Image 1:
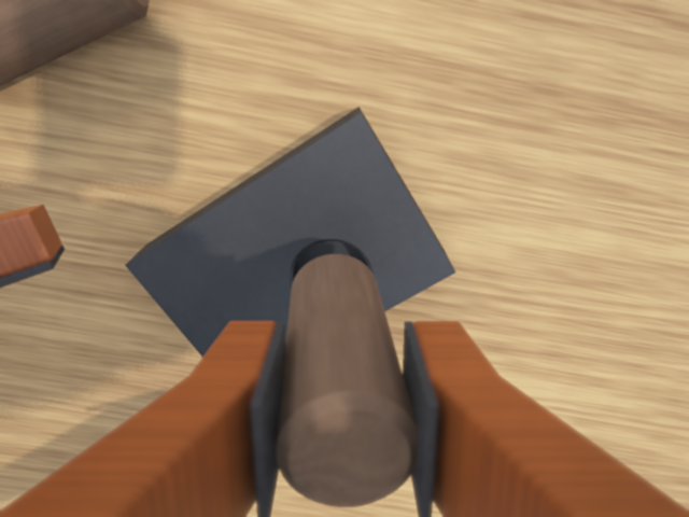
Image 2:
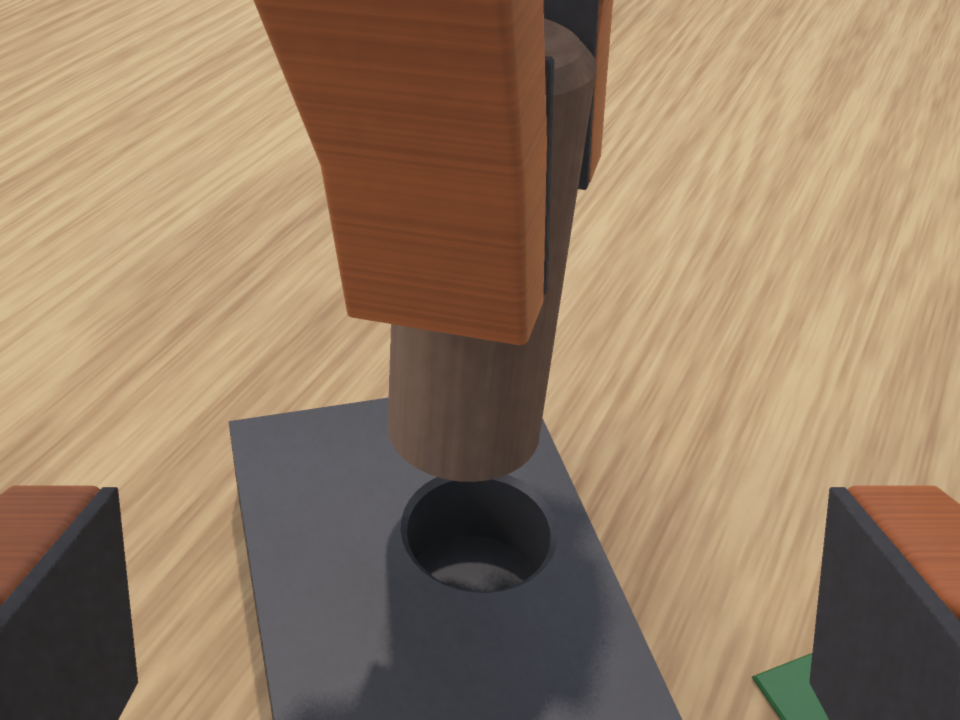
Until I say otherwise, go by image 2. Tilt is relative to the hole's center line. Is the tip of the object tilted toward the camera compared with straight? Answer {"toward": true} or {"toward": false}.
{"toward": true}
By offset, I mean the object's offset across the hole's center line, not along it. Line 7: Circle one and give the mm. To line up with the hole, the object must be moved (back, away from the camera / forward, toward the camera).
Forward, toward the camera, 2.2 mm
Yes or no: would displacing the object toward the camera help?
Yes
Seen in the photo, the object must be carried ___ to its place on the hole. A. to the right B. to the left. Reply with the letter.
A
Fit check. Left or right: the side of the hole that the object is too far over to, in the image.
Left
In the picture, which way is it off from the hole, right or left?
left
